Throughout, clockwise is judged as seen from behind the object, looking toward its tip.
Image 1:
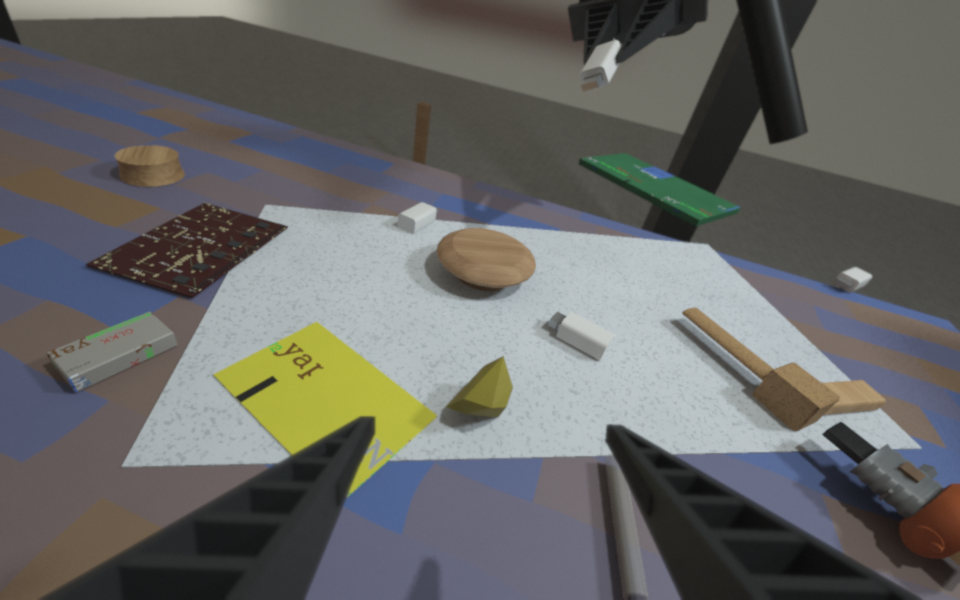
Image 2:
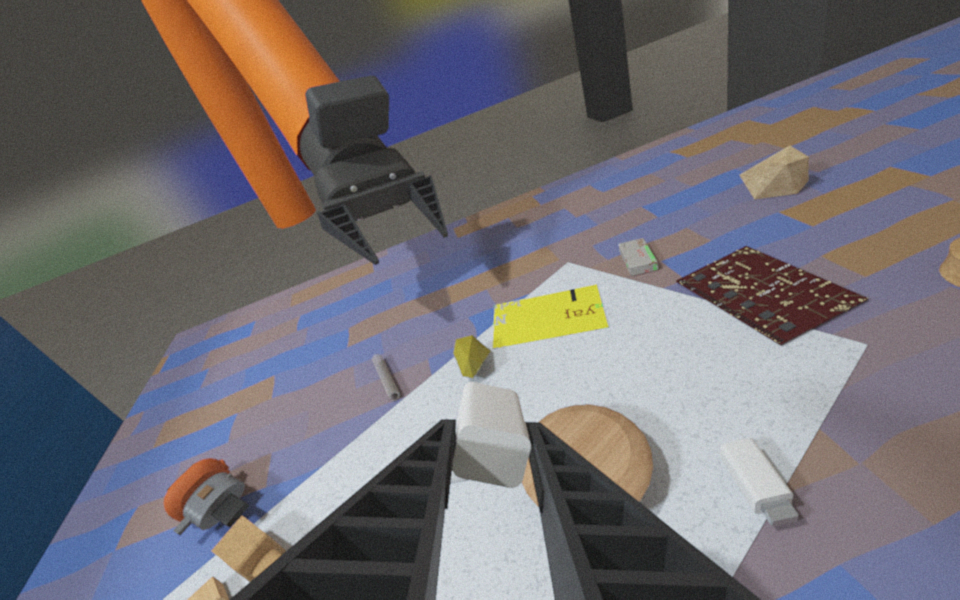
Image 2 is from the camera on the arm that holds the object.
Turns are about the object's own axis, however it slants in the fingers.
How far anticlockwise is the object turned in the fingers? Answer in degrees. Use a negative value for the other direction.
-10
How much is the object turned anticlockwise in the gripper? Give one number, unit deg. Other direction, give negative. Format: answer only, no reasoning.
-10
